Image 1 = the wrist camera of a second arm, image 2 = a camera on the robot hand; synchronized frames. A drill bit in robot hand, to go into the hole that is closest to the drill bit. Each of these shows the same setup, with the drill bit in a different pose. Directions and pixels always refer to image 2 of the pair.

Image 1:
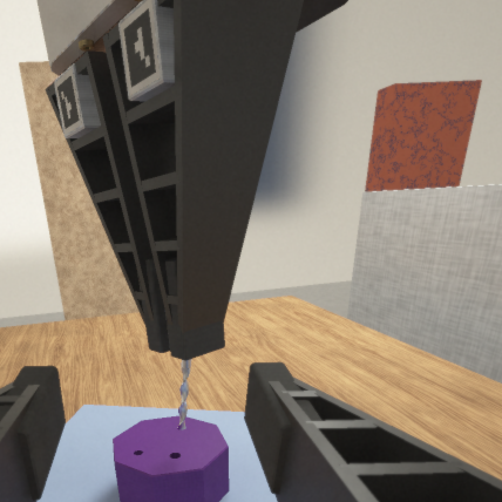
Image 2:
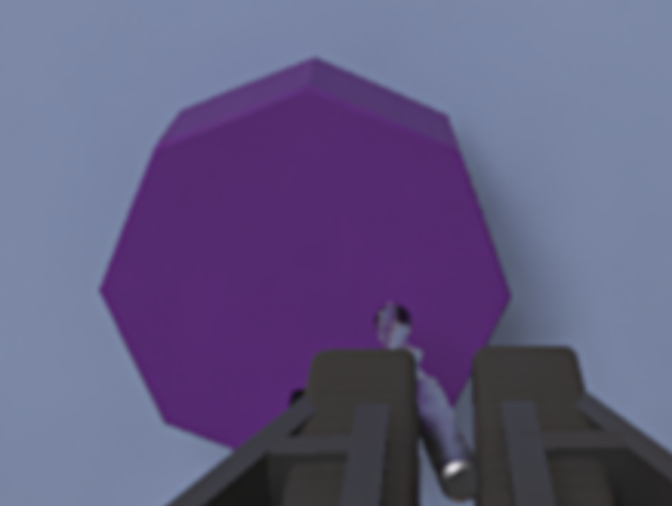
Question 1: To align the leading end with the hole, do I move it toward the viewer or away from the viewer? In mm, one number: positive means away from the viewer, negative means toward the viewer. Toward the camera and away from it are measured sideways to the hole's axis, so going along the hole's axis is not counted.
5

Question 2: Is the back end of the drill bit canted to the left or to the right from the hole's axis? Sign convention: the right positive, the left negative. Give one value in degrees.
6

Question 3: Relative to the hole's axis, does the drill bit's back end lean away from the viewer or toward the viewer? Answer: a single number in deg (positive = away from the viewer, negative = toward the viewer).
-4

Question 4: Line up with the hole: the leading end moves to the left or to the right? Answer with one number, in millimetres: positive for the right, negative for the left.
1

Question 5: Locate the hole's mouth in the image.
[393, 322]

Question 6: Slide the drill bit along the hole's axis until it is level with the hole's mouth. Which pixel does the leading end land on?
[385, 288]

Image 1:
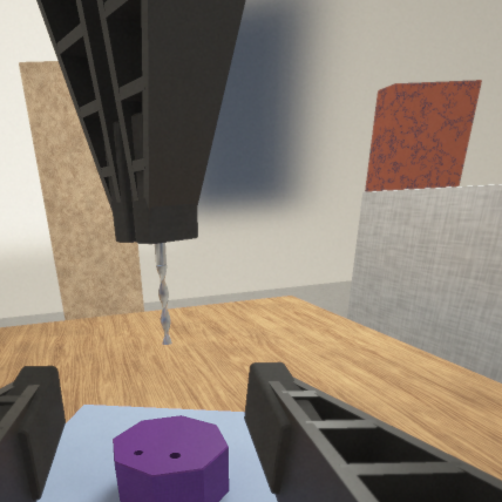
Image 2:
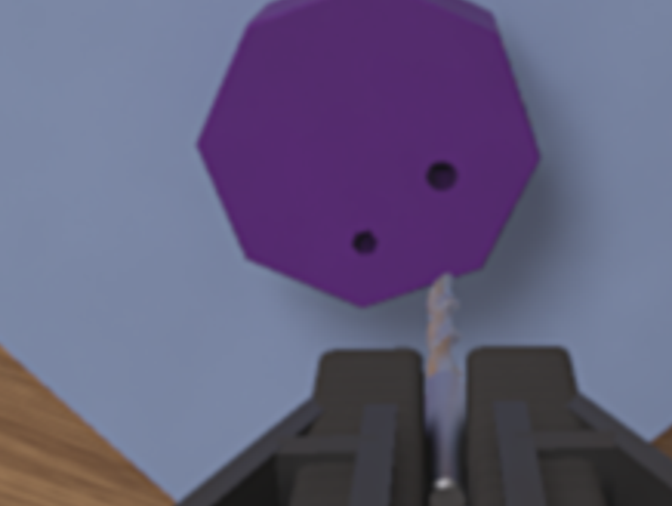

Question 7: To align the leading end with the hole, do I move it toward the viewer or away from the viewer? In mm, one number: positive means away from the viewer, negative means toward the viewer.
0

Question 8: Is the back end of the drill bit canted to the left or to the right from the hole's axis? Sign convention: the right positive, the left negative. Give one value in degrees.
0

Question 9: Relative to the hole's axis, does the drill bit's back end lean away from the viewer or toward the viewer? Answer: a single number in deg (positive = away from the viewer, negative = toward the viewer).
0

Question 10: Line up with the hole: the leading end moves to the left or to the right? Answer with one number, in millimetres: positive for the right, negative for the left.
0

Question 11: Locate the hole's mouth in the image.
[441, 176]

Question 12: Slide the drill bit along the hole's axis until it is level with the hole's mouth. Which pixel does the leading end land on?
[441, 176]
